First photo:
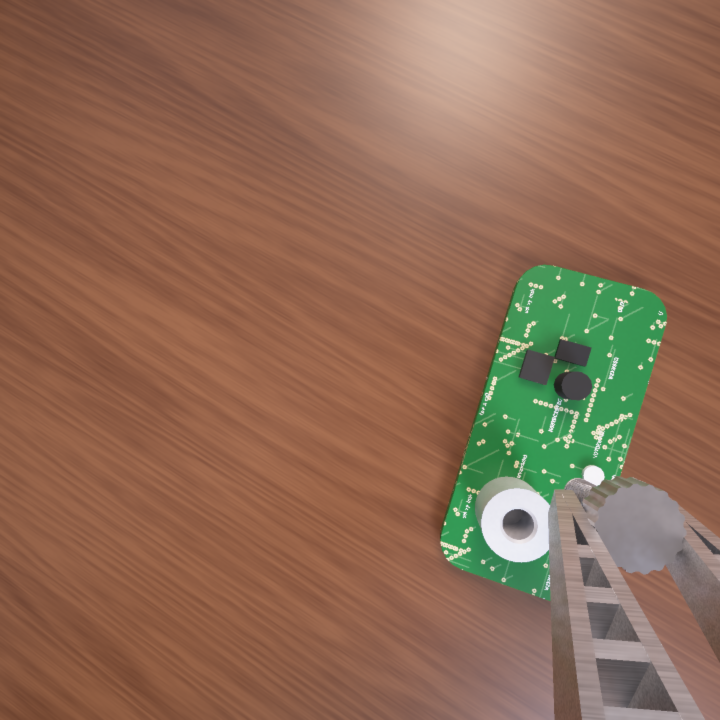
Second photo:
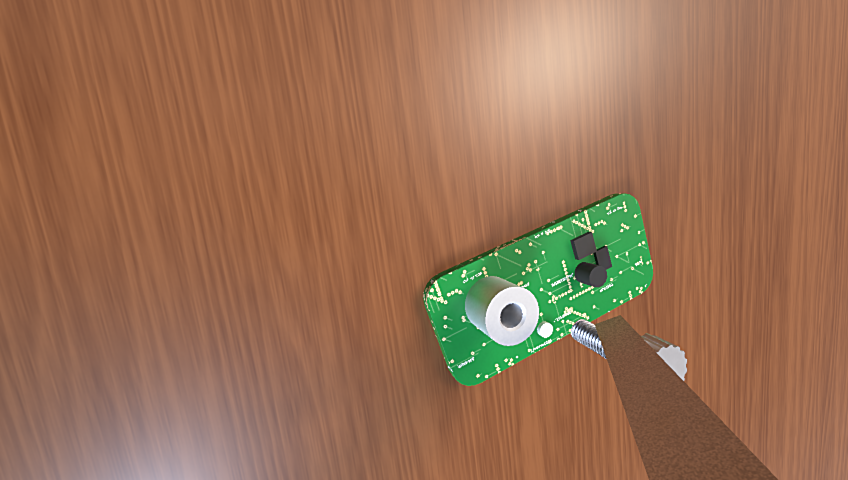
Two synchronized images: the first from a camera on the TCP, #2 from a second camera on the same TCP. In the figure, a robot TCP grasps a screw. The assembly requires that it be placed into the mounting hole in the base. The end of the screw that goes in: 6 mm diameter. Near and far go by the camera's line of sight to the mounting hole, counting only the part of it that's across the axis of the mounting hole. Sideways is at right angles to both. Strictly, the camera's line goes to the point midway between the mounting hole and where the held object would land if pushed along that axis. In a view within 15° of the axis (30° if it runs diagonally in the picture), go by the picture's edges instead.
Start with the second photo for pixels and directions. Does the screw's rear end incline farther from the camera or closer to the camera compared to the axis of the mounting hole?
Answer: Farther

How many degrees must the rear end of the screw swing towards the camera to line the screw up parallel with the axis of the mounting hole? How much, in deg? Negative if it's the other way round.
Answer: 5

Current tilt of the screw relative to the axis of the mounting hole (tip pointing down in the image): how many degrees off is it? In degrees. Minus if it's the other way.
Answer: -3

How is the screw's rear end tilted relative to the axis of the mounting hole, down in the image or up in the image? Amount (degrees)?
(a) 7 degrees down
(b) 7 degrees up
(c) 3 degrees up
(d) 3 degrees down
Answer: d

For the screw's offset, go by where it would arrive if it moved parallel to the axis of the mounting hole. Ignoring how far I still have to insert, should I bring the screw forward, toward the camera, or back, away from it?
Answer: I should bring it forward.

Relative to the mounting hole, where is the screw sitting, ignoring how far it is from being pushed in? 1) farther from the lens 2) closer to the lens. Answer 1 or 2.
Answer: 1
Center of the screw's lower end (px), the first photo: (577, 491)
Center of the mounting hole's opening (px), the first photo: (518, 525)
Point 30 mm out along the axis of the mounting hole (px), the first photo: (554, 579)
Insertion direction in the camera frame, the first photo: [0.13, 0.04, 0.99]
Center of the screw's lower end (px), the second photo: (579, 329)
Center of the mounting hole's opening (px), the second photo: (512, 316)
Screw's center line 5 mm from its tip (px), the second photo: (593, 337)
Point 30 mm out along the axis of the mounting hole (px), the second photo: (592, 364)
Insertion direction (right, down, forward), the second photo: [-0.31, -0.12, 0.94]
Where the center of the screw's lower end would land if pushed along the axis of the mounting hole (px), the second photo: (556, 317)
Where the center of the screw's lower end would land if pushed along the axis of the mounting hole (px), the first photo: (564, 481)
